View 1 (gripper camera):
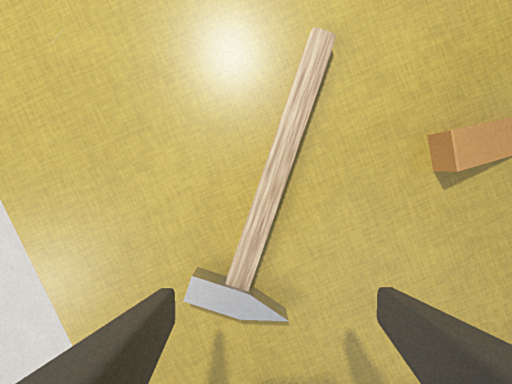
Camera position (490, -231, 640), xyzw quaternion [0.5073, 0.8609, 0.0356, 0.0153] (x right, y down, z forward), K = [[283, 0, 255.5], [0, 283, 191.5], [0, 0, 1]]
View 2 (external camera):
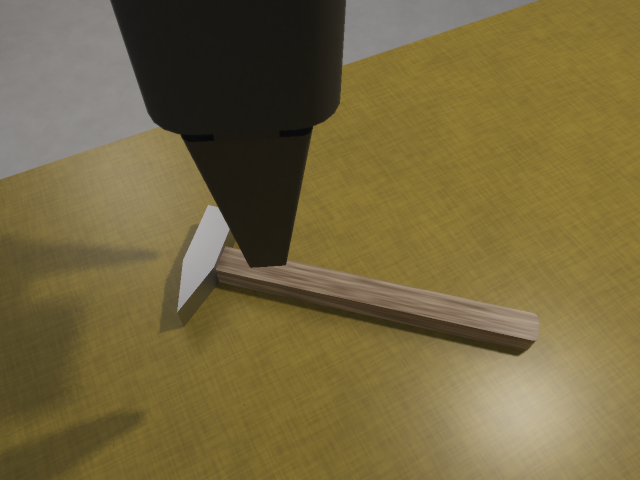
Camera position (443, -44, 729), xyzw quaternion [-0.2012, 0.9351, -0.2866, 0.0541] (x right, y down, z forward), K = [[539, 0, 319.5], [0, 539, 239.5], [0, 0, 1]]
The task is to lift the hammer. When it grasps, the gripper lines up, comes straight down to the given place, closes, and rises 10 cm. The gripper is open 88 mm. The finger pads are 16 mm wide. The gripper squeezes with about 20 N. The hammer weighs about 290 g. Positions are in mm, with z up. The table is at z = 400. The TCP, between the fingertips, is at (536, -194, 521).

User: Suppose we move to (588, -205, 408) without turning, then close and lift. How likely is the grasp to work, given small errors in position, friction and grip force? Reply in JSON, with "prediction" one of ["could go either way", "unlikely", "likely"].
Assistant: {"prediction": "likely"}
